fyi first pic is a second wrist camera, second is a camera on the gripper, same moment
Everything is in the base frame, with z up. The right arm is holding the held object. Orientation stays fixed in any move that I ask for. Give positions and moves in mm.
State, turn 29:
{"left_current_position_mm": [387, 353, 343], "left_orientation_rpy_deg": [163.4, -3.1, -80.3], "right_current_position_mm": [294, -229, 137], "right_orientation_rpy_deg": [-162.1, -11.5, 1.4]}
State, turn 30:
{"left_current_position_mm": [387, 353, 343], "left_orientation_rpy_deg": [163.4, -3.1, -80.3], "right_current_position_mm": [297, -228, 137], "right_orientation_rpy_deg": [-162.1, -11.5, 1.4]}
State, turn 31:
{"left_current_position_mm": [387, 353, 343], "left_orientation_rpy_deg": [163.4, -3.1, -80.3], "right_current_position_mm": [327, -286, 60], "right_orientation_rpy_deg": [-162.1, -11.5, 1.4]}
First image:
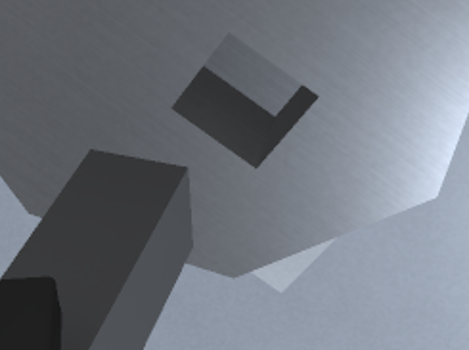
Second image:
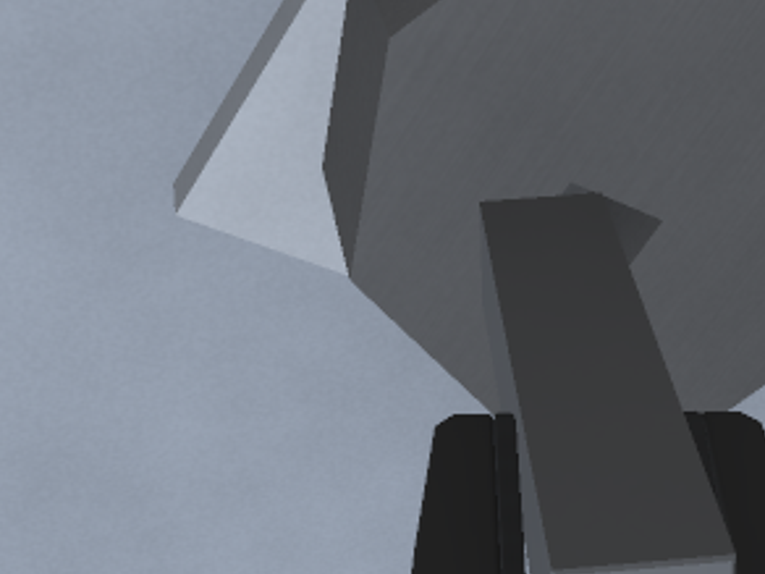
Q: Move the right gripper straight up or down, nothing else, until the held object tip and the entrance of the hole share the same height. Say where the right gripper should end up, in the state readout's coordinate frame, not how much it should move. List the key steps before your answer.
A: Now at [327, -286, 60]
Move by [0, 0, -10]
x: 327 + 0 = 327
y: -286 + 0 = -286
z: 60 - 10 = 50
Final answer: [327, -286, 50]
